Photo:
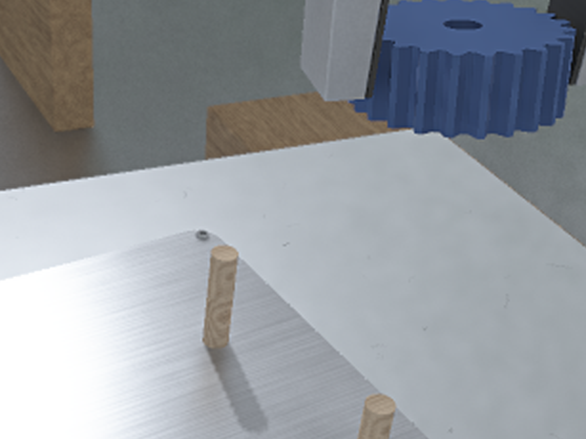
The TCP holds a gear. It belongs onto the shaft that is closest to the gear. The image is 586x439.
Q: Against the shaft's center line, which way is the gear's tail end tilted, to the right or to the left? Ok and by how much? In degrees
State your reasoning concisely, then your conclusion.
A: Leading end at x=455, y=102
10 mm back along its center line: x=459, y=60
If it were straight, that would be at x=464, y=62
The difference has a component of 5.4 px to the left
At about 4.44 px/mm, that's 5.4 / 4.44 = 1.2 mm
Its tail end leans asin(1.2 / 10) = 7° that way, so its leading end points to the right
=> left, 7°

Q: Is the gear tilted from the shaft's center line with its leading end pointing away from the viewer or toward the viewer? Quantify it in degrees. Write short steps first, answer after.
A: If it were straight, the gear would be seen about 64° from end-on
It's seen about 72° from end-on
Its tail end leans 72 - 64 = 8° away from the viewer, so its leading end points toward the viewer
=> toward, 8°

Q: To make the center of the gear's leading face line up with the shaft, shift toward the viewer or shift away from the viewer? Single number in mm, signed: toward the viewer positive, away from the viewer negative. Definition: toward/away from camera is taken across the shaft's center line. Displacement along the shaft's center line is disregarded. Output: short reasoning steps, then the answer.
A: Leading end at x=455, y=102, shaft at x=380, y=403
Gap along the axis ≈ 83.0 mm
Pushed straight on, it lands at x=394, y=377
Its miss has a component of 29.0 px away from the viewer
Scale that way ≈ 2.35 px/mm
Offset = 29.0 / 2.35 = 12.3 mm
=> 12.3

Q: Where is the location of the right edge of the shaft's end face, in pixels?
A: x=395, y=407

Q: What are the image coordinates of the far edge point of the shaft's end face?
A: x=382, y=394

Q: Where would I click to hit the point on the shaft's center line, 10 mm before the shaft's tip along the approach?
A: x=386, y=374

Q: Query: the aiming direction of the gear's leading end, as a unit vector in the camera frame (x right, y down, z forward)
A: [-0.01, 0.87, 0.49]

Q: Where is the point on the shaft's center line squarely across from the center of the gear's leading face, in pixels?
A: x=440, y=125
